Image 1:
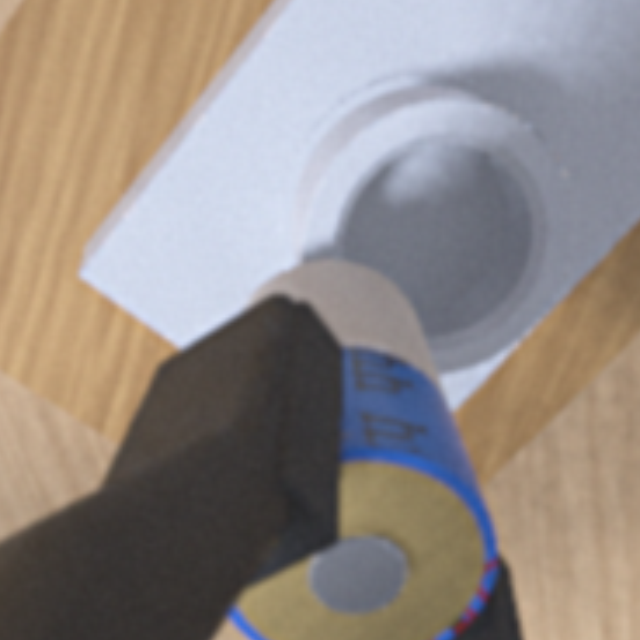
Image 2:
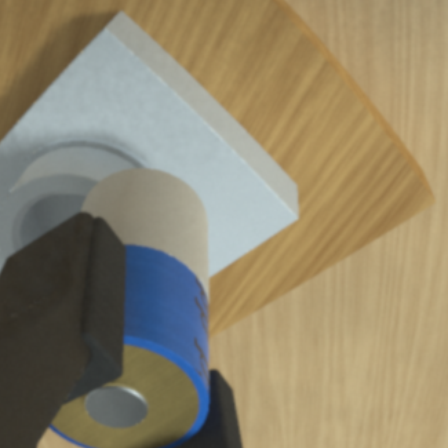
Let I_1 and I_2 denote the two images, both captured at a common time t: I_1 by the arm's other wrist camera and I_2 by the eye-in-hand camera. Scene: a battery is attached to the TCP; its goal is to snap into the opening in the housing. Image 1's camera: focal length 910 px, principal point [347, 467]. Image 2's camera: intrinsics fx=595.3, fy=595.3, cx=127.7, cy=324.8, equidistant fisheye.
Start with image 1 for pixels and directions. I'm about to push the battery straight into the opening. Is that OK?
No. Swing the battery's tail end 6° right and 2° toward the top of the picture, pivoting on its tip. Move the battery 21 mm right and 15 mm toward the top of the picture. Then slide it straight in.

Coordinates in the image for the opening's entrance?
[441, 248]

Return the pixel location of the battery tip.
[326, 351]

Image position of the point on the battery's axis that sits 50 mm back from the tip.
[349, 516]

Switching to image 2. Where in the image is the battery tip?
[143, 224]

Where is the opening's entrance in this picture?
[73, 248]

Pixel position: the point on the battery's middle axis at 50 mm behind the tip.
[123, 360]

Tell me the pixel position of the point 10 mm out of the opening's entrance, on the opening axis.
[64, 269]

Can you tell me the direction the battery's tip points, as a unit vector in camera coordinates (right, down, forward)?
[0.10, -0.66, 0.75]

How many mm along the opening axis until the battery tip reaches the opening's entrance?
6 mm

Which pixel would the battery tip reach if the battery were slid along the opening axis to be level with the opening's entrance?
[148, 211]

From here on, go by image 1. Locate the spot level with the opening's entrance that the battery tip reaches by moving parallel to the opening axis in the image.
[321, 338]
